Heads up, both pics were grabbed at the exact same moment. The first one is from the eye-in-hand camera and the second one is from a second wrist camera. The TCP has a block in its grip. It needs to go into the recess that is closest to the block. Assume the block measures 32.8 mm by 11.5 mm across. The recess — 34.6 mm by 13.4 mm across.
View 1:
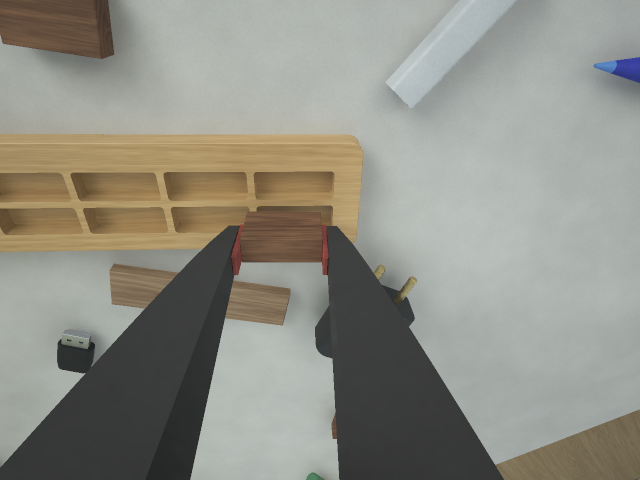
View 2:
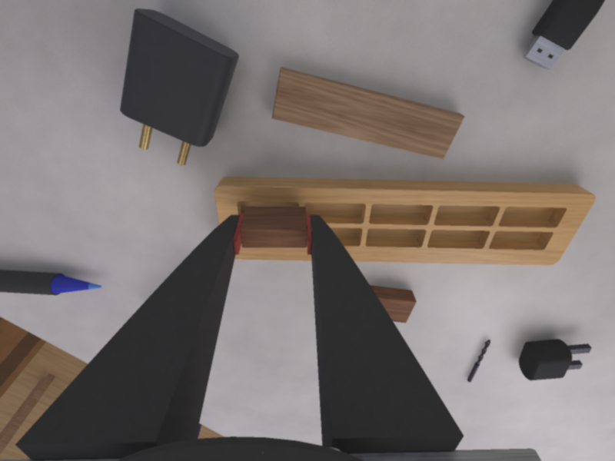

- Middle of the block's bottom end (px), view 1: (284, 222)
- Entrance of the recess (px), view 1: (295, 218)
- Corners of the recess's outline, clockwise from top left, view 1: (256, 206), (333, 205), (332, 230), (258, 231)
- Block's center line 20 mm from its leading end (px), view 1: (281, 247)
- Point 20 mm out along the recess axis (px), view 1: (295, 242)
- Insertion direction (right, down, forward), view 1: [-0.06, -0.54, 0.84]
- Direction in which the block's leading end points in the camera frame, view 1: [-0.03, -0.54, 0.84]
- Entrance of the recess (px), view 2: (268, 212)
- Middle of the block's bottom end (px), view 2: (276, 215)
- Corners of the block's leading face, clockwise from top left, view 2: (246, 206), (305, 206), (305, 224), (247, 224)
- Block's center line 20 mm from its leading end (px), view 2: (274, 235)
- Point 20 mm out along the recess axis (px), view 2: (264, 231)
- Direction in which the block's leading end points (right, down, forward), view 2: [-0.03, -0.54, 0.84]
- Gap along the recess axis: 3 mm
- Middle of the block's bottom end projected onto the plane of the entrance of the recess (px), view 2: (276, 212)
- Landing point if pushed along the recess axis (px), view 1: (284, 219)
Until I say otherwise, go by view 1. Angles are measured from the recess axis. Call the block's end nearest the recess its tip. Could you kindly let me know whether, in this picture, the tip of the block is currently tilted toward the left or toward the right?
The tip is tilted toward the right.
